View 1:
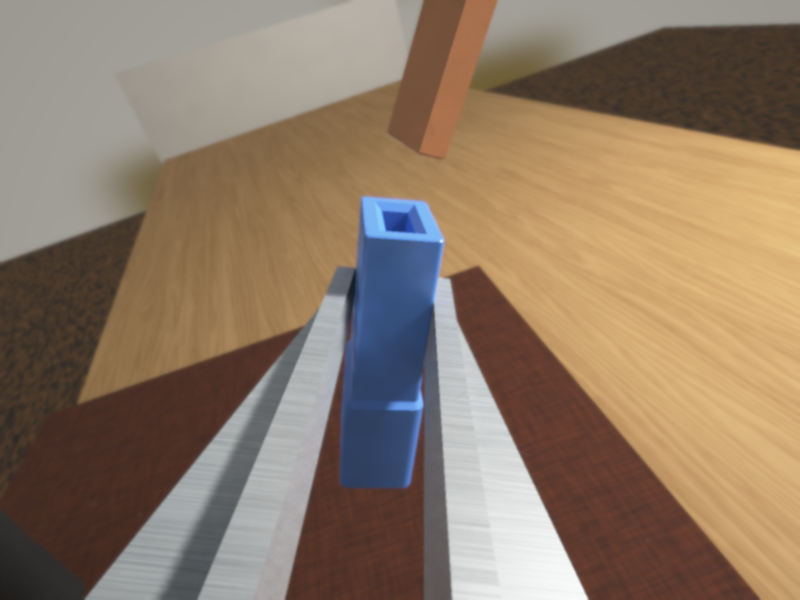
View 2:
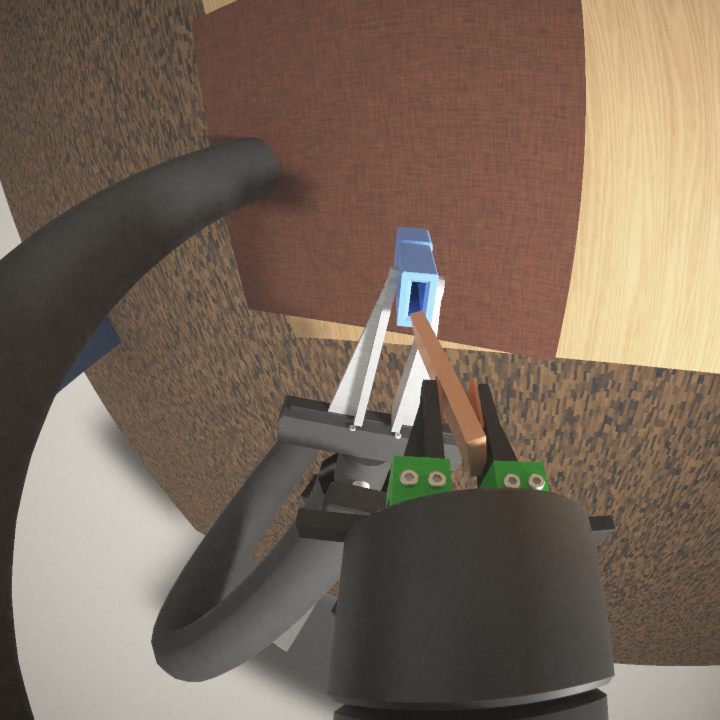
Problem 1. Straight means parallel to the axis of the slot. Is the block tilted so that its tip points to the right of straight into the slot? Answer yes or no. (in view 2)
no

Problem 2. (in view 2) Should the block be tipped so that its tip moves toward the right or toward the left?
Its tip should move toward the right.

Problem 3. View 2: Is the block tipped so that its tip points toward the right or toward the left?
Its tip points toward the left.

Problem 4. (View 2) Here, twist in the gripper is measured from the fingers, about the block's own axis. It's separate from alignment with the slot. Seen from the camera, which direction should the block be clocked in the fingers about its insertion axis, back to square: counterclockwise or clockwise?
clockwise

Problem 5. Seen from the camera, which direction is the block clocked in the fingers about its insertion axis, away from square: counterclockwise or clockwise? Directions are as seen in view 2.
counterclockwise

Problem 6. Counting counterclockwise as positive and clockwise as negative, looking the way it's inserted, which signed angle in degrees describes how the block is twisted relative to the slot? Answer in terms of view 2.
17.0°

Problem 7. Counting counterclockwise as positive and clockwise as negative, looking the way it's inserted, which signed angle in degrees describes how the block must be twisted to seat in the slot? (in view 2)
-17.0°

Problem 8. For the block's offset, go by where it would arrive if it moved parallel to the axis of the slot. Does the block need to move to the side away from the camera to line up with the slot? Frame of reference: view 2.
No

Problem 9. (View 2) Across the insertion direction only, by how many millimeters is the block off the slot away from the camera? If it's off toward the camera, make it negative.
+5.6 mm

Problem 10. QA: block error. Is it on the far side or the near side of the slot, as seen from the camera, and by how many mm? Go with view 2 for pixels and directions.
Far side, 5.6 mm
